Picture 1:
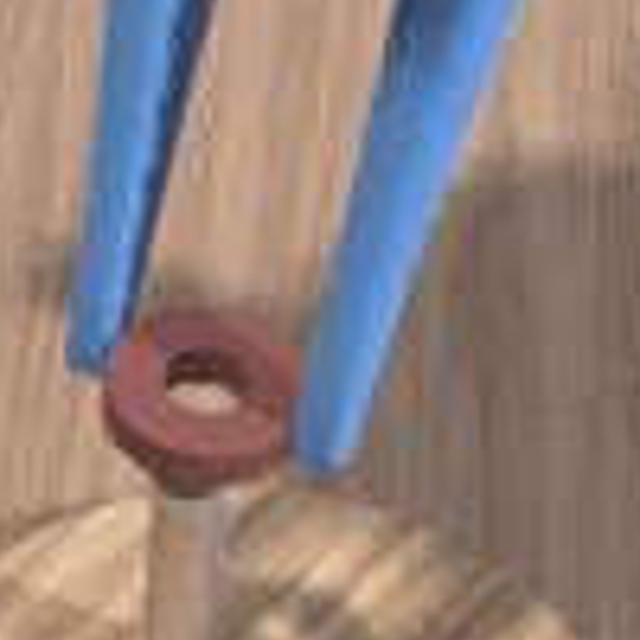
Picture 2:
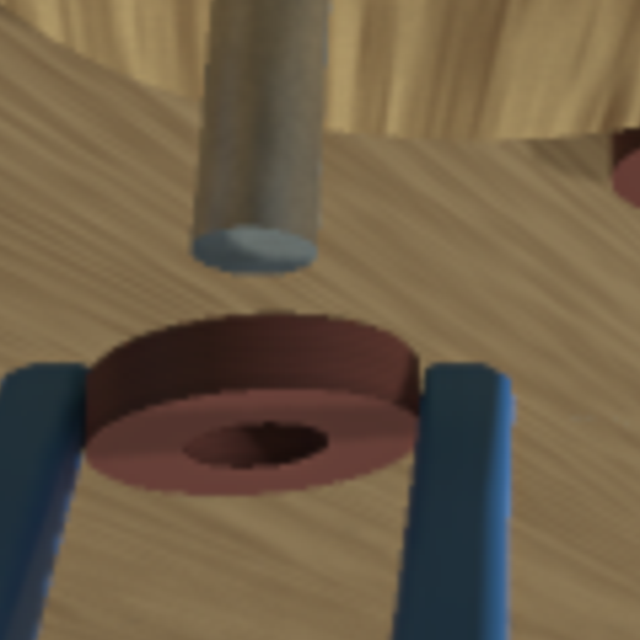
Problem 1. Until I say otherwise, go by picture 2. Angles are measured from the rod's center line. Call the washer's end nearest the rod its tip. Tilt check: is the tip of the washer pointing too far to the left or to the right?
left
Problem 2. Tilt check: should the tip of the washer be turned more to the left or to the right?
right
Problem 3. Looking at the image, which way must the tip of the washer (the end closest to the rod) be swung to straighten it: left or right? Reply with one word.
right
